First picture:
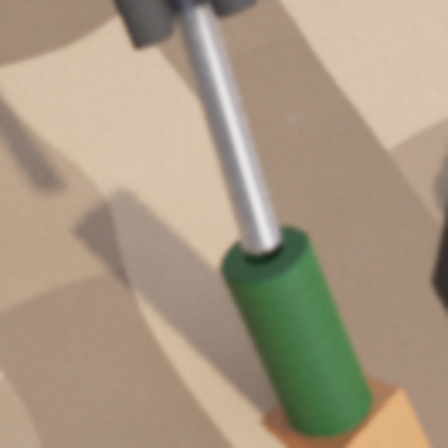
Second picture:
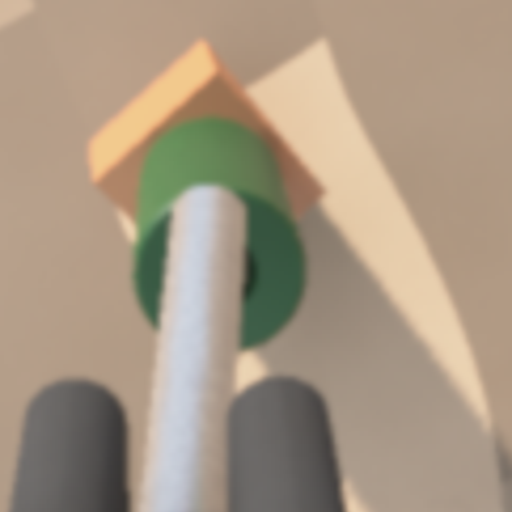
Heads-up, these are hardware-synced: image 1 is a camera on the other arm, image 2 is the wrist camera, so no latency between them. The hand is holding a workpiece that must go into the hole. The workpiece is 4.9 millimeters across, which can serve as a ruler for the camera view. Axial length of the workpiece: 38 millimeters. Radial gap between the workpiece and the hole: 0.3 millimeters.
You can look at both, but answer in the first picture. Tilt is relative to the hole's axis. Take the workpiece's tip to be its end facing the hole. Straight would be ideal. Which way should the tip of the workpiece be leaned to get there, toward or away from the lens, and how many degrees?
Away from the lens, 20.5°

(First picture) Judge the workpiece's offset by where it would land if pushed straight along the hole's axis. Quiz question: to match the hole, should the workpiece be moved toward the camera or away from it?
Away from it

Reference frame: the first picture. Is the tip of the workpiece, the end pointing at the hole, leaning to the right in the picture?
No

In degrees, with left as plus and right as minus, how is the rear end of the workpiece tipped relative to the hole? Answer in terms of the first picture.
-6.3°

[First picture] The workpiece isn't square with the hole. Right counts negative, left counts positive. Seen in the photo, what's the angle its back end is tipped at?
-6.3°
